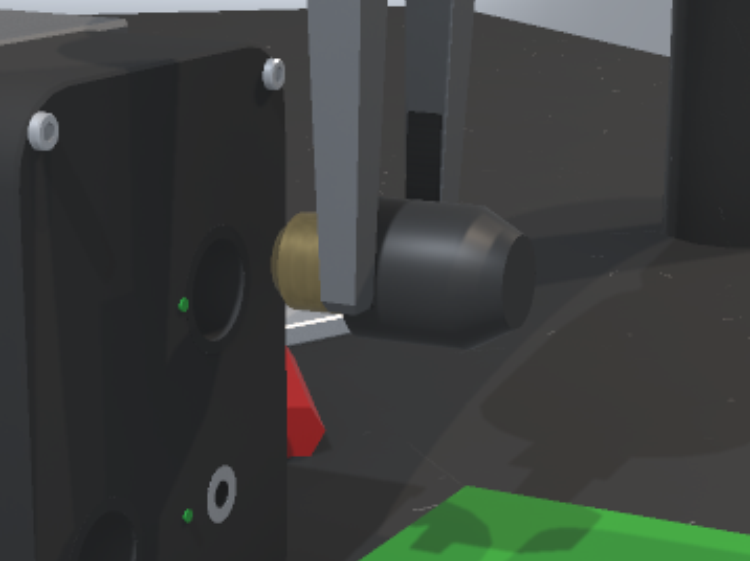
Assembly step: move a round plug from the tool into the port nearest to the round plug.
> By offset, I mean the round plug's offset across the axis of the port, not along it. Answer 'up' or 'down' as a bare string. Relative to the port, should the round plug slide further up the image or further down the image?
down
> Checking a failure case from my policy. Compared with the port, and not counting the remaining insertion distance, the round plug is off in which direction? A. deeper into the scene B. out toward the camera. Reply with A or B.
A
